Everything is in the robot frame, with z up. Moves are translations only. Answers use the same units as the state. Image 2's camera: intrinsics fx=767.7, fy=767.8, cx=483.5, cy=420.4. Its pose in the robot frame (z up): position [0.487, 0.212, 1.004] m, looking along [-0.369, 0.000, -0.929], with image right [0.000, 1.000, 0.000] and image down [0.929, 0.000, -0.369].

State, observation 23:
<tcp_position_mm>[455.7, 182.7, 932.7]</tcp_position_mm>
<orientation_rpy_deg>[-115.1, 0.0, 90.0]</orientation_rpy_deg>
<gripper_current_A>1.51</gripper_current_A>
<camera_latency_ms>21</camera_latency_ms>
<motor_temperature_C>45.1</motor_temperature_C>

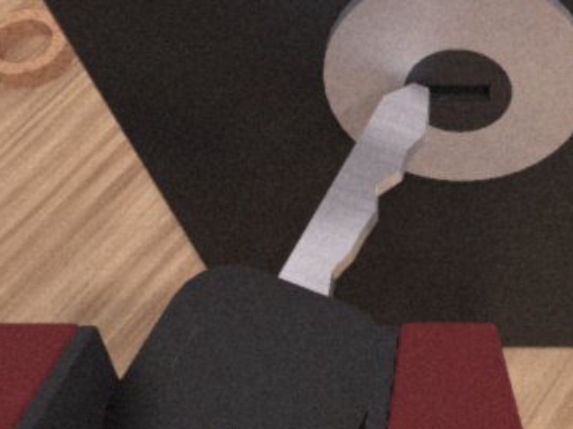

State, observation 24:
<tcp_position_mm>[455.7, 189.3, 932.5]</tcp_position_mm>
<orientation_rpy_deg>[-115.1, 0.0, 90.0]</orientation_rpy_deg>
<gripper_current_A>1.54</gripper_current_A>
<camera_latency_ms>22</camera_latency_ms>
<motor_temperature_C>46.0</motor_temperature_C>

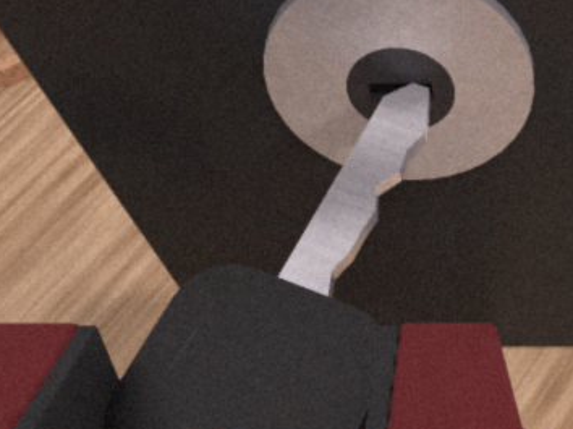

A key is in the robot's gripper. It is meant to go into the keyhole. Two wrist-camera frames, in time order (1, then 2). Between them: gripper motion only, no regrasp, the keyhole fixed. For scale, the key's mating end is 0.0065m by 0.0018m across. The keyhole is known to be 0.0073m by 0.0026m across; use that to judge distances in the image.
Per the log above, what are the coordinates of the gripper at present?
[455.7, 189.3, 932.5]
